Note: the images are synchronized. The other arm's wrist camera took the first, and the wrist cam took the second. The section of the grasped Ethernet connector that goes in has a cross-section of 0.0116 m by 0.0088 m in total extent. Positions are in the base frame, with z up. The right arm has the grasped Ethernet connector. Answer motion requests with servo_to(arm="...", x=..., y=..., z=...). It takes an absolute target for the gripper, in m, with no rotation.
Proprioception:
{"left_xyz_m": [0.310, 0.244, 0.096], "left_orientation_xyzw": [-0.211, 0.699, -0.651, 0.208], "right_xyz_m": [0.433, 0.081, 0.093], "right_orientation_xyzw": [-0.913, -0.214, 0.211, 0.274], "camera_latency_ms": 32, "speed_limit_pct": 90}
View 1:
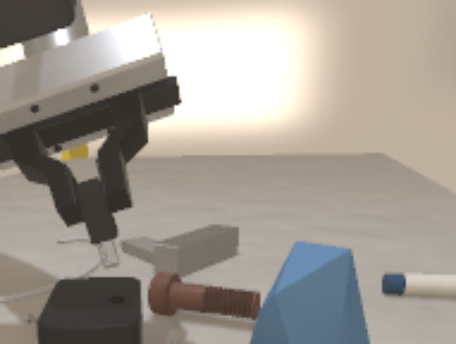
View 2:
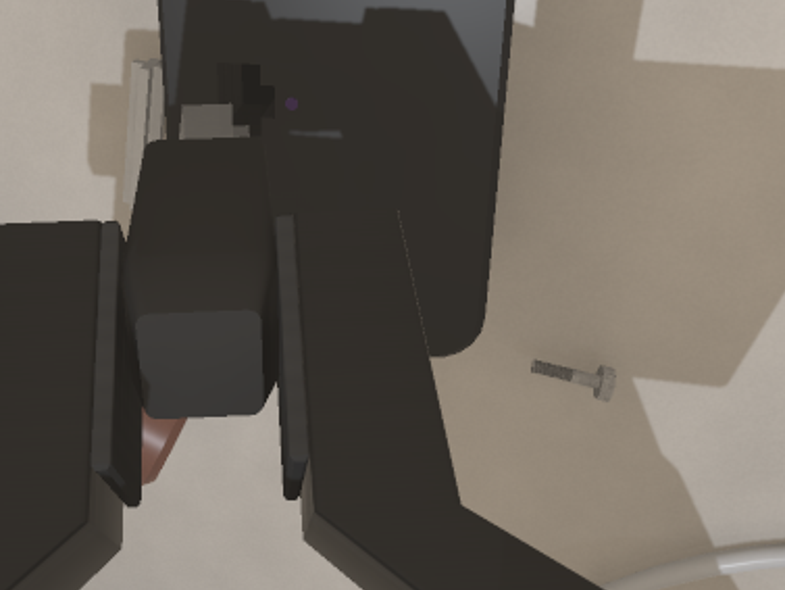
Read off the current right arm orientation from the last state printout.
[-0.913, -0.214, 0.211, 0.274]
